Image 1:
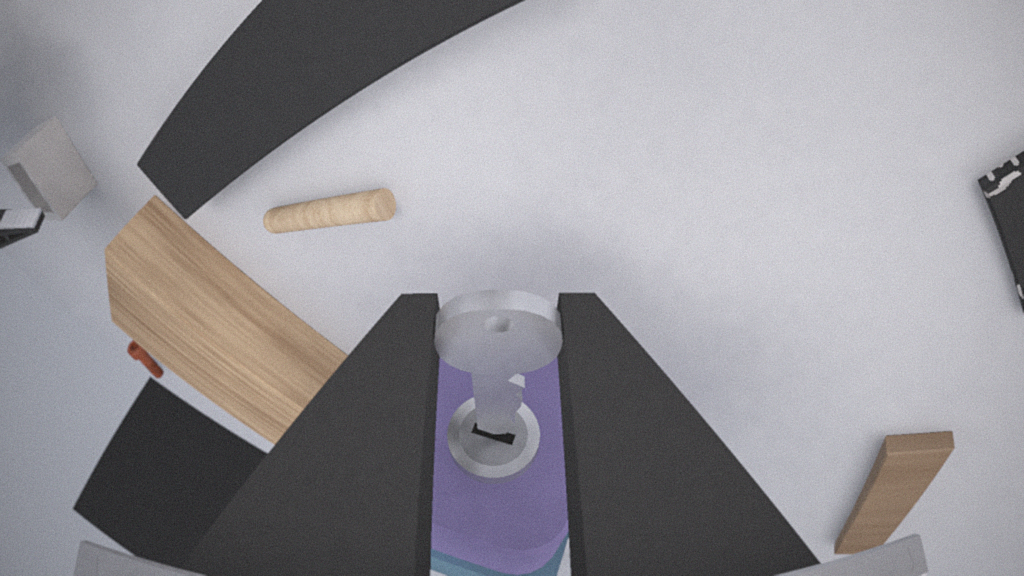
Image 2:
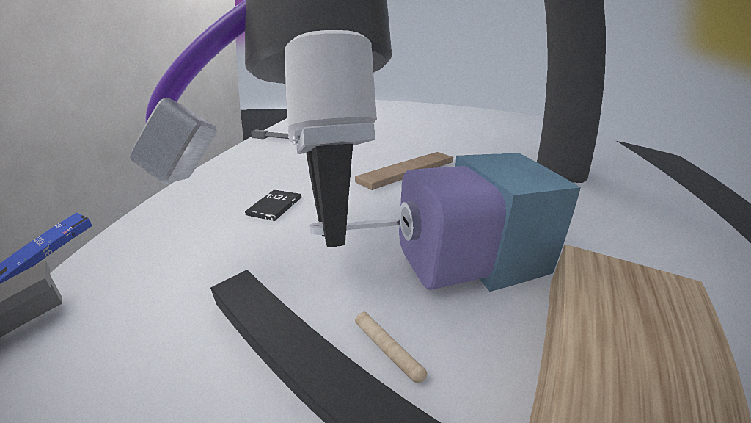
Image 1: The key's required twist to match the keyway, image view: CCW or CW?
CW
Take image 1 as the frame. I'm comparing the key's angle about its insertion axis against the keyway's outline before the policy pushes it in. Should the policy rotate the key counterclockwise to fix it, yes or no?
No.
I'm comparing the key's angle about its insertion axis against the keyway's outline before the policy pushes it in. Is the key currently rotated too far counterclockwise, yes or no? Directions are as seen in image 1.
Yes.
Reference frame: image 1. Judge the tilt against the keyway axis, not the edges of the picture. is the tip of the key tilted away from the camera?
yes
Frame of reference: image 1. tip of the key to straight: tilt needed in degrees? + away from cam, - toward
-2°
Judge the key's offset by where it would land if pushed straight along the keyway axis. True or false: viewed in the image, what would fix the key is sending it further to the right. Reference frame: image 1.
False
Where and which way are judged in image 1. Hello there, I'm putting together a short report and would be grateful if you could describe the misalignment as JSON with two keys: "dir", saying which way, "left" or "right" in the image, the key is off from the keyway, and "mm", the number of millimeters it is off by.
{"dir": "right", "mm": 1.3}
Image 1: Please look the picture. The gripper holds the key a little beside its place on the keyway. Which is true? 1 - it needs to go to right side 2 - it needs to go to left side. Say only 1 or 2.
2
